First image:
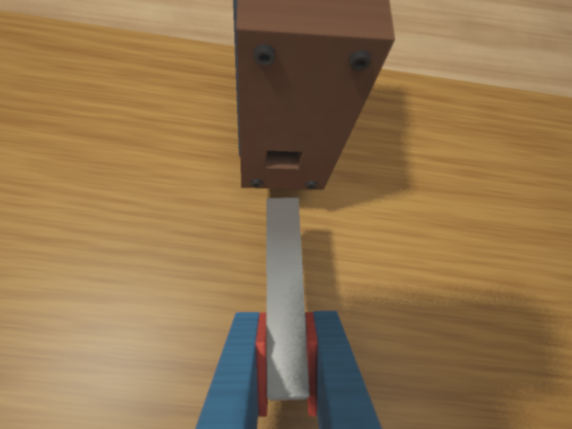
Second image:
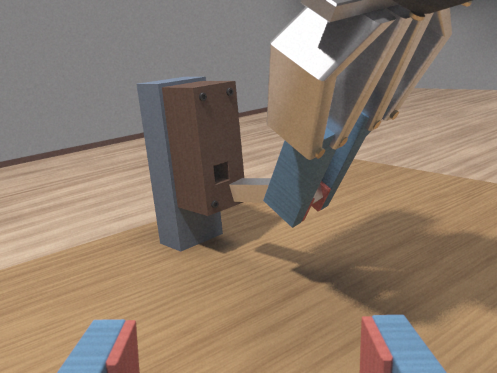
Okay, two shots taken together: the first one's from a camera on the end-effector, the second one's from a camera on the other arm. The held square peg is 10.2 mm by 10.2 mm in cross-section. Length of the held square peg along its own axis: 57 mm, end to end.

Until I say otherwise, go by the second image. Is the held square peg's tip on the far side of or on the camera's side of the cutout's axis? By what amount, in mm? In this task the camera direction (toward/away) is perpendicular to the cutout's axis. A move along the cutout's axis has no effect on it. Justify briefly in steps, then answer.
The second image: leading end at x=237, y=189, cutout at x=221, y=172
The first image: leading end at x=282, y=204, cutout at x=283, y=160
Let g be the gap along the axis, d the offset away from the second image's camera, and s the offset downward in the second image
s ≈ 7.5 mm
In the second image it looks 10.4 mm out along the axis: 0.67 g + 0.74 d - 0.01 s = 10.4
In the first image it looks -0.5 mm across the axis (right is positive): 0.87 d - 0.49 s = -0.5
Solving: g = 11.6 mm, d = 3.6 mm
Answer: 3.6 mm to the far side
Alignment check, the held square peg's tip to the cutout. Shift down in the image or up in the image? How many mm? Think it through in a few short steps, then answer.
Leading end at x=237, y=189, cutout at x=221, y=172
Gap along the axis ≈ 11.7 mm
Pushed straight in, it lands at x=223, y=186
Its miss has a component of 13.1 px down in the image
Scale that way ≈ 1.74 px/mm
Offset = 13.1 / 1.74 = 7.5 mm
Answer: 7.5 mm up
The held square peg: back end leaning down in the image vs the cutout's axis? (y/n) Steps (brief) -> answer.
Leading end at x=237, y=189
20 mm back along its center line: x=262, y=190
If it were straight, that would be at x=262, y=195
The difference has a component of 4.8 px up in the image
At about 1.87 px/mm, that's 4.8 / 1.87 = 2.6 mm
Its back end leans asin(2.6 / 20) = 7° that way, so its leading end points down in the image
Answer: no
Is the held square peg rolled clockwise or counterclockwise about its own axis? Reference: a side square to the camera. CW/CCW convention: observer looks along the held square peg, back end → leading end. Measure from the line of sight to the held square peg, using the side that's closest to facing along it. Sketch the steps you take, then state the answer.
Across its leading end, its midline runs from x=235, y=182 to x=239, y=197
Square to the camera, that would run from x=237, y=181 to x=237, y=197
So it's rolled about 22° counterclockwise
Answer: counterclockwise
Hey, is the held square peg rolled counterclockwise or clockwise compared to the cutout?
counterclockwise
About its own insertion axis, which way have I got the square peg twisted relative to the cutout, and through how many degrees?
Counterclockwise, through 6 degrees.
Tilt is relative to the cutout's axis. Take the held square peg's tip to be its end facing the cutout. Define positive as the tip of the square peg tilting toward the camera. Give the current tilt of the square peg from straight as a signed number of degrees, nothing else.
-3
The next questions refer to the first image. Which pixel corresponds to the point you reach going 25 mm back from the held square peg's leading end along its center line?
x=284, y=278
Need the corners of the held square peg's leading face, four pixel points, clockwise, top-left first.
x=267, y=198, x=296, y=197, x=296, y=211, x=269, y=211
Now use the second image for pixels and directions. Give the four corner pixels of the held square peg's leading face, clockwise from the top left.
x=229, y=185, x=241, y=179, x=245, y=194, x=233, y=200
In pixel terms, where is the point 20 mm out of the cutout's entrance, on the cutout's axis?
x=245, y=177
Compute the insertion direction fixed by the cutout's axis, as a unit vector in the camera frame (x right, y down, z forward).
[-0.69, -0.15, 0.71]
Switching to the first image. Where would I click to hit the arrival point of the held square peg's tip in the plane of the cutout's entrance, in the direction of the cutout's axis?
x=282, y=172
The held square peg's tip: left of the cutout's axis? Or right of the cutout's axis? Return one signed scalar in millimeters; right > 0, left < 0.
-0.5
